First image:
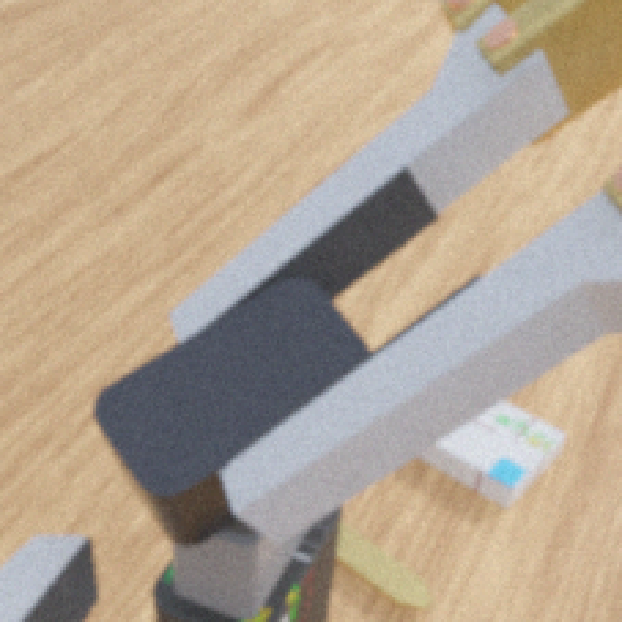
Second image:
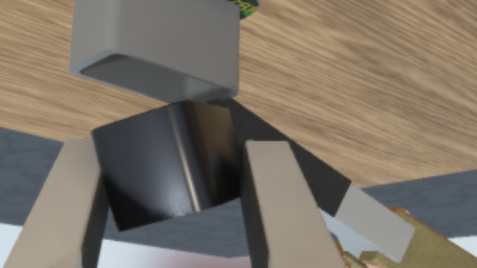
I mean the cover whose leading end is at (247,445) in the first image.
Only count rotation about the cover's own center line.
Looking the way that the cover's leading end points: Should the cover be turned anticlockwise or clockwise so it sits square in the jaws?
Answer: clockwise
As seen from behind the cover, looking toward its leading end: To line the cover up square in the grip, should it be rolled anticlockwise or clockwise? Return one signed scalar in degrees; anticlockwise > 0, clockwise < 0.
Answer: -17
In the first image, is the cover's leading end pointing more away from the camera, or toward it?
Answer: away
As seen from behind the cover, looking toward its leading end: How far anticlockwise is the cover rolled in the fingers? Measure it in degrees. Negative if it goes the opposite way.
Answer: +17
